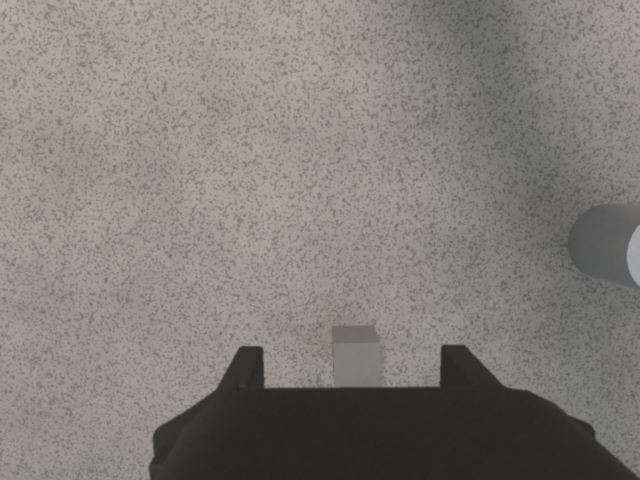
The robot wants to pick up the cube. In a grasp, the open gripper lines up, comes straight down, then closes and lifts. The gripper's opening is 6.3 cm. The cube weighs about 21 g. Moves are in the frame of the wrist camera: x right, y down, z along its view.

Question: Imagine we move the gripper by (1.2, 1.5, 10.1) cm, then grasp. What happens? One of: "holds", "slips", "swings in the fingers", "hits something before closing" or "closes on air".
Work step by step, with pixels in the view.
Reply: Open fingertips: (307, 335) and (403, 334)
Their height above the table: 1.3 cm
Way in: clear.
The fingers overlap it by 1.6 cm from their tips.
Width at the pads: 2.7 cm
Once gripped, the pads press on it head-on.
Weight: about 21 g
Center of mass: (354, 354), 1.1 cm horizontally from the middle of where it's gripped
The pads can hold that.
Answer: holds

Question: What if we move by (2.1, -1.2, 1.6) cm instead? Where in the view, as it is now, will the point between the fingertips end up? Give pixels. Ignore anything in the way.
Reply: (399, 328)

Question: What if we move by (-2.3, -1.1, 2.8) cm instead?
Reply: (294, 322)

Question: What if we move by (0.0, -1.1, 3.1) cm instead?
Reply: (345, 322)

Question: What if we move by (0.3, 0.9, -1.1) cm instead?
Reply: (364, 411)

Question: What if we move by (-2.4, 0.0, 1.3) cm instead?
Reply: (288, 359)

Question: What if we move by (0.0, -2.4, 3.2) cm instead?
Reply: (345, 292)

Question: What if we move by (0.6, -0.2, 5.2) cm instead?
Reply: (354, 328)

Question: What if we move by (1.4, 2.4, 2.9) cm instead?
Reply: (376, 402)
